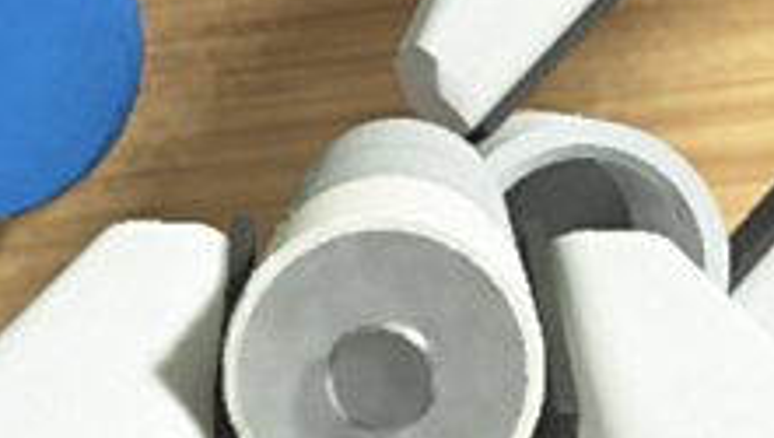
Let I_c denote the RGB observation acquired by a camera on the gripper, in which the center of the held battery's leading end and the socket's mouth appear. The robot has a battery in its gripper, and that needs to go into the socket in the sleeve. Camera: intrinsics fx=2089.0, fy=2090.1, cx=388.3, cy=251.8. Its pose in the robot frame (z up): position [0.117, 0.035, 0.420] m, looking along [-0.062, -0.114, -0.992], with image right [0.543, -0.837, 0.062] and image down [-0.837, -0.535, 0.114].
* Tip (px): [399, 223]
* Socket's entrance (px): [583, 267]
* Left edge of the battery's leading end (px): [295, 223]
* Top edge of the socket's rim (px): [584, 158]
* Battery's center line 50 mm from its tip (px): [383, 373]
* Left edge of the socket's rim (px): [474, 267]
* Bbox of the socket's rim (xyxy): [475, 159, 690, 374]
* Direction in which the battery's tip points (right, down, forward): [0.02, -0.15, 0.99]
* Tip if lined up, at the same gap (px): [584, 268]
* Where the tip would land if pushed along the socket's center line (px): [399, 222]
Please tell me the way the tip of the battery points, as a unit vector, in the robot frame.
[0.07, -0.05, -1.00]
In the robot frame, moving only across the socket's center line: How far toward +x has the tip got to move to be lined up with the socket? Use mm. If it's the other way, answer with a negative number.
+4.3
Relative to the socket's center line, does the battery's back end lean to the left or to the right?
Left
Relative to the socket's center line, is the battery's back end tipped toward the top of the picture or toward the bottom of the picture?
Down
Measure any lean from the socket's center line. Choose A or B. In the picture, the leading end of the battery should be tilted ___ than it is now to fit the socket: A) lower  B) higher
A
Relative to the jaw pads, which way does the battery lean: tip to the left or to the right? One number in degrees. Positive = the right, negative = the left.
+3
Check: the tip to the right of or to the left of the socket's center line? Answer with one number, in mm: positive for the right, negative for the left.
-12.6
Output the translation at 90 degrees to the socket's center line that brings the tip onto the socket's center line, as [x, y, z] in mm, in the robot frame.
[4.3, -12.3, 0.5]
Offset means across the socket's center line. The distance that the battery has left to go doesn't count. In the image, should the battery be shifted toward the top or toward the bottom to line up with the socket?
Toward the bottom
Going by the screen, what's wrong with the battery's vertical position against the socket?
It's high
